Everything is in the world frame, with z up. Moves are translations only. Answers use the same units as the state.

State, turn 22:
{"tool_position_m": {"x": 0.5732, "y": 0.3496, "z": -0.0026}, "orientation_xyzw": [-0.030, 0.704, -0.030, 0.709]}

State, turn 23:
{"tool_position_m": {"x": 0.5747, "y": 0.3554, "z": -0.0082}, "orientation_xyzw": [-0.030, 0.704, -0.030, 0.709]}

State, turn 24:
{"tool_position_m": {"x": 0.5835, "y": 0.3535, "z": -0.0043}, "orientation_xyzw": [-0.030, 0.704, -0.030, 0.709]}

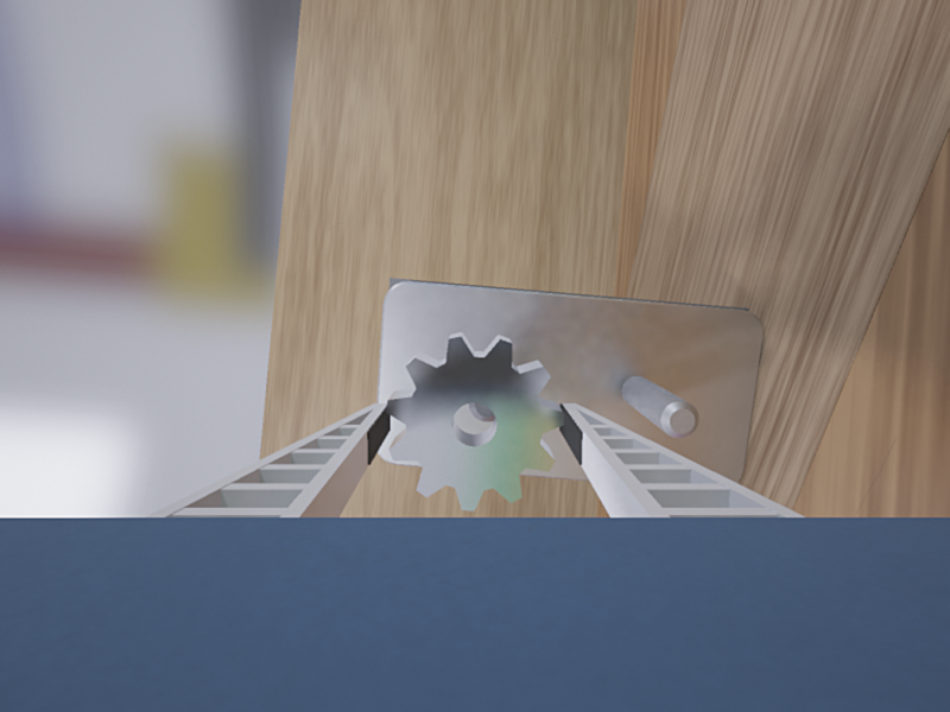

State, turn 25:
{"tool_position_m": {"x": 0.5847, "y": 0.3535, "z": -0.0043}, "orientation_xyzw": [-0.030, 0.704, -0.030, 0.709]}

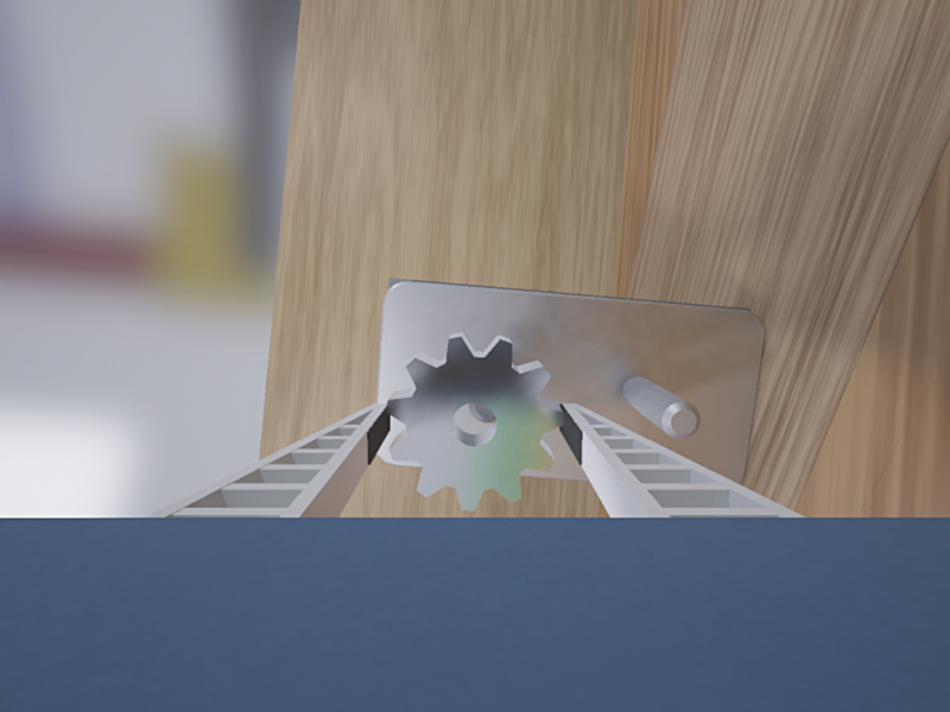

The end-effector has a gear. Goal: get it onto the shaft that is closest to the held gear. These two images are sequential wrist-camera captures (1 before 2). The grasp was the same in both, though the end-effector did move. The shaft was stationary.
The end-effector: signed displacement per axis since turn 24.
{"x": 0.0012, "y": 0.0000, "z": 0.0000}
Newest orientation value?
[-0.030, 0.704, -0.030, 0.709]
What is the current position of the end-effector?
{"x": 0.5847, "y": 0.3535, "z": -0.0043}
